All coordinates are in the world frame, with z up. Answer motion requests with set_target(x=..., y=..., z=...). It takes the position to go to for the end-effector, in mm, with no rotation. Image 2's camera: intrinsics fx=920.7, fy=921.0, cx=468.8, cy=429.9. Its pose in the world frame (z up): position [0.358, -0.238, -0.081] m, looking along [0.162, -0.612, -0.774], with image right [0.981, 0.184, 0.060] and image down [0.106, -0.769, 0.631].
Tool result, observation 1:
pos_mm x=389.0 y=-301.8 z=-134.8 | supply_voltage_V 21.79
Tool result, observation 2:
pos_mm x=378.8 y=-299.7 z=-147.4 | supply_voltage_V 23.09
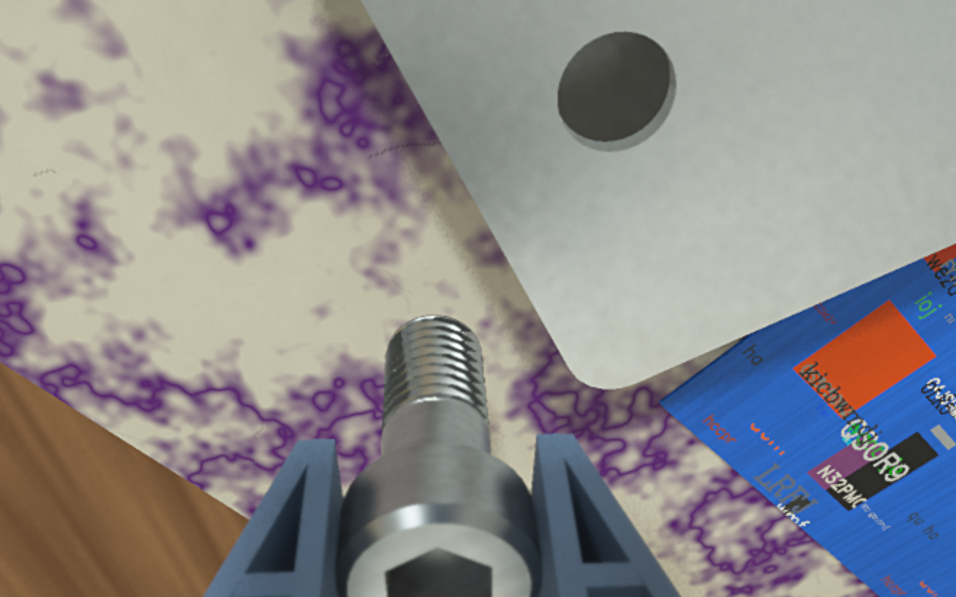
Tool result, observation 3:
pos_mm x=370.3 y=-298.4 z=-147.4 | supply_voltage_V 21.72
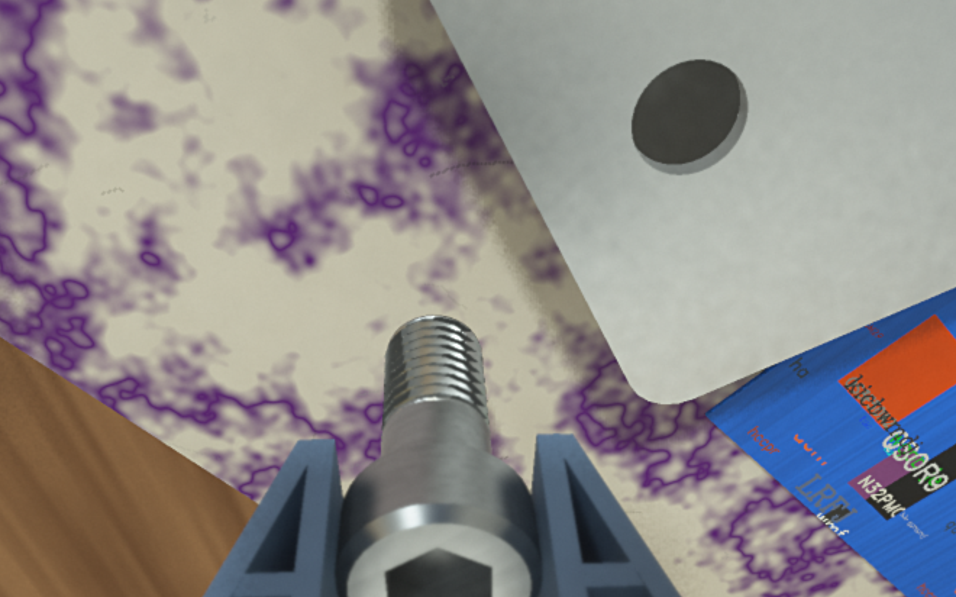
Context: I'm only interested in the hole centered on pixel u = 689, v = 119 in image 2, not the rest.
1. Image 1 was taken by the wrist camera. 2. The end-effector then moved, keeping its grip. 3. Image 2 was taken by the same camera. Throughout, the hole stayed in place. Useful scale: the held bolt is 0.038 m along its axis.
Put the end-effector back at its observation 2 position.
set_target(x=378.8, y=-299.7, z=-147.4)
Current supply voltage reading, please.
21.72 V
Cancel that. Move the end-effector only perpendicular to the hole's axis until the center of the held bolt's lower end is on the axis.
set_target(x=392.8, y=-266.6, z=-147.4)
